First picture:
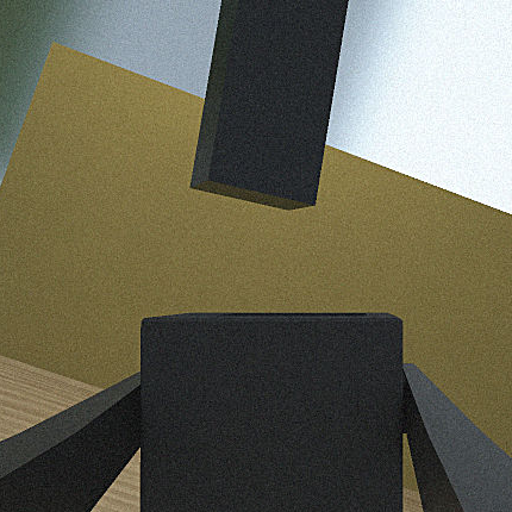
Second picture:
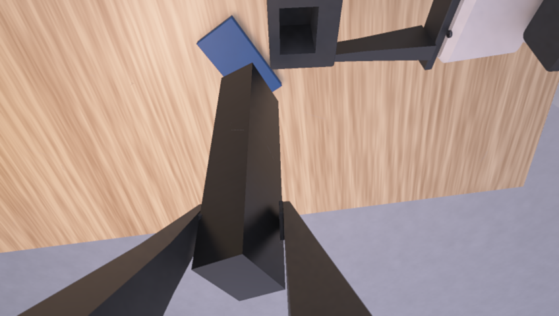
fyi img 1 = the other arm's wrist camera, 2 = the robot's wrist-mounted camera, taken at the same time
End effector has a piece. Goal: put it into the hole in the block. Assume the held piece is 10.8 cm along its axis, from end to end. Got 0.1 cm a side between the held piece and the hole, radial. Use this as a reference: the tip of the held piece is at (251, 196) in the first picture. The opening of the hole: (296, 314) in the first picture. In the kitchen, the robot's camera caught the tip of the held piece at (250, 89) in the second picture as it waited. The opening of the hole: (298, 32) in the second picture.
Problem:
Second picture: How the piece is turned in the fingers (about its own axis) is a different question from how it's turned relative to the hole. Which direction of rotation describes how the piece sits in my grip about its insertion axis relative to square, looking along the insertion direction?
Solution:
Counterclockwise
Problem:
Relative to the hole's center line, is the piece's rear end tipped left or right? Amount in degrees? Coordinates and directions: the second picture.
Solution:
Left, 1°
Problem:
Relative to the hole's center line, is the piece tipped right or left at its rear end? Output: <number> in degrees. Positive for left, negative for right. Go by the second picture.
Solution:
+1
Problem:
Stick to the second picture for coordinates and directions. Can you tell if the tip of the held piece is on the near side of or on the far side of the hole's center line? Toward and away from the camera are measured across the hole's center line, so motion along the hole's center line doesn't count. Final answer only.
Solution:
Far side
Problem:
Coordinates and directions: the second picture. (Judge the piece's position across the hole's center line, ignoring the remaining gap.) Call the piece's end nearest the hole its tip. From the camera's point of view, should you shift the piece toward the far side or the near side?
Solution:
The near side
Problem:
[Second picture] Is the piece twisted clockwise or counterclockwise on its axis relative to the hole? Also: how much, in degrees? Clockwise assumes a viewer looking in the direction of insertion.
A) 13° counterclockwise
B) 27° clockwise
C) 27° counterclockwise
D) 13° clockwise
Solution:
C
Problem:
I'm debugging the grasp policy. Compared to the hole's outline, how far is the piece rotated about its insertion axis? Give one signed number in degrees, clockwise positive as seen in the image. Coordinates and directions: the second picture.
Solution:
-27°
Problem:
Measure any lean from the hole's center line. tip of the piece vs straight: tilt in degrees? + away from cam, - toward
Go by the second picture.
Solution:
+9°
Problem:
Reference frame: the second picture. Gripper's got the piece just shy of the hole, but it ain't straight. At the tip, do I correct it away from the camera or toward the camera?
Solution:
Toward
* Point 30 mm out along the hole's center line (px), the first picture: (296, 174)
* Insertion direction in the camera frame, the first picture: [0.00, 1.00, -0.01]
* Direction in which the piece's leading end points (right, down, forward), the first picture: [-0.16, 0.99, -0.04]
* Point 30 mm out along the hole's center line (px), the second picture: (303, 67)
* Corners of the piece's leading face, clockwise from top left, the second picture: (221, 77), (252, 62), (278, 101), (249, 114)
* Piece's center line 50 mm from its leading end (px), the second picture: (247, 155)
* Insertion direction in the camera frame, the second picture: [-0.05, -0.81, 0.58]
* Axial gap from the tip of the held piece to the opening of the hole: 30 mm
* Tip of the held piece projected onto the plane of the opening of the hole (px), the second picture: (250, 54)
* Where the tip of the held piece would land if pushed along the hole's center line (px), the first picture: (251, 311)
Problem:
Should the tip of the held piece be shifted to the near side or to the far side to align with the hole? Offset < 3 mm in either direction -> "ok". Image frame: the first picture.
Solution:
Near side
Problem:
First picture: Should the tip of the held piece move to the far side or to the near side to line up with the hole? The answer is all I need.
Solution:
Near side
